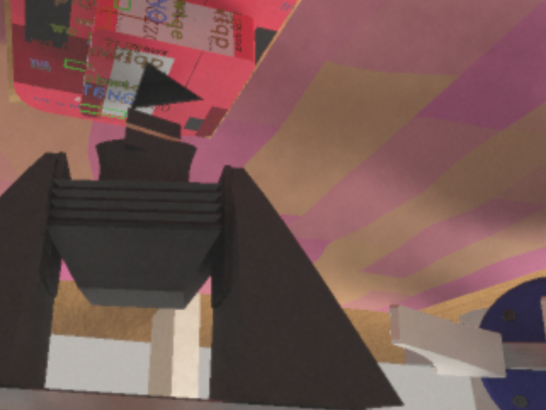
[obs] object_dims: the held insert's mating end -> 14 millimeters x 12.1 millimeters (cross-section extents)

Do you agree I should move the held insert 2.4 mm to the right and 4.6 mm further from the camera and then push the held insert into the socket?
Not yet. That move goes the wrong way. Roll the held insert 17 degrees clockwise, as seen from its back end. Shift the held insert 2.4 mm to the right and 4.6 mm nearer to the camera. Then push it straight in.
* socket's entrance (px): [160, 91]
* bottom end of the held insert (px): [147, 123]
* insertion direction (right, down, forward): [0.06, -0.91, 0.42]
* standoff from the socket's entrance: 6.2 mm
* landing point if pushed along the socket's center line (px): [149, 102]
